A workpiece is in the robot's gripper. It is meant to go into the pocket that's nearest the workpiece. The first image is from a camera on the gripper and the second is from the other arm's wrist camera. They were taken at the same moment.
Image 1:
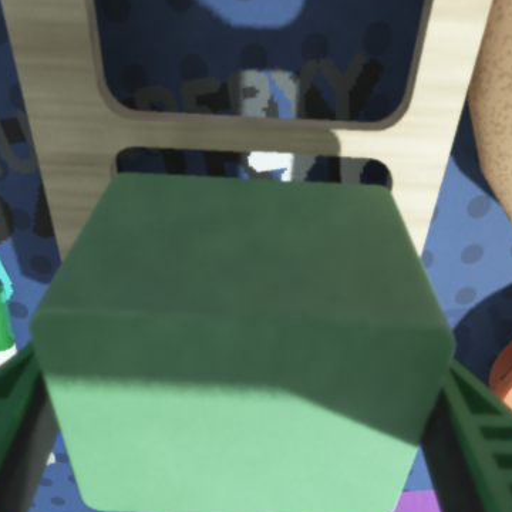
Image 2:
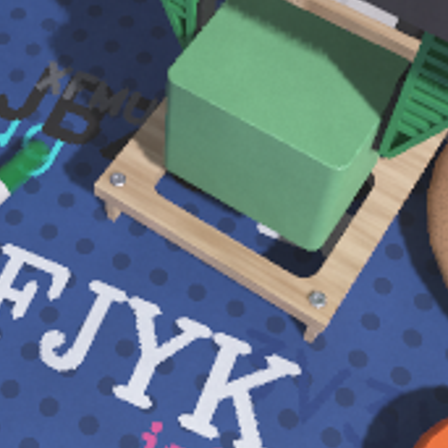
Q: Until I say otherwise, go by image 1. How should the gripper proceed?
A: It's lined up and straight, so slide it straight in.
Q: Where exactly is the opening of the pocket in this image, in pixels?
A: [249, 258]
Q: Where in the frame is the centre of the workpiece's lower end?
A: [249, 279]
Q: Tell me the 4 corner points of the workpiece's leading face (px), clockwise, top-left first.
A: [108, 173], [395, 187], [356, 360], [134, 350]
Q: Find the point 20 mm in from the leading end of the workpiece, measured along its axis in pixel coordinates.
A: [245, 334]
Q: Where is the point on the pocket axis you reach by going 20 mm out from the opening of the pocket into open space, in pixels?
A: [247, 306]
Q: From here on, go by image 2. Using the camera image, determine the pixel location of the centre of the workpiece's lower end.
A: [270, 160]
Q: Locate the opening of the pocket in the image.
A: [263, 181]
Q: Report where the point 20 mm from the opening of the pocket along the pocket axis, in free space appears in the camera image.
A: [271, 147]
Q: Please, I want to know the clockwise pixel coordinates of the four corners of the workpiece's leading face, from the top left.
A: [230, 76], [380, 155], [315, 254], [160, 165]
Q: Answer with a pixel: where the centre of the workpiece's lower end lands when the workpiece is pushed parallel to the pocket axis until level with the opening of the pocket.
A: [266, 178]
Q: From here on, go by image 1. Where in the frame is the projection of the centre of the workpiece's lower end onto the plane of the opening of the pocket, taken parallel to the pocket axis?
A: [249, 254]
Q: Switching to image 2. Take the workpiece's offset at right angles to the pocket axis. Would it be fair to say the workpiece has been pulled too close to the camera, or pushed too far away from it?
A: pushed
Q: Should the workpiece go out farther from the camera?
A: No
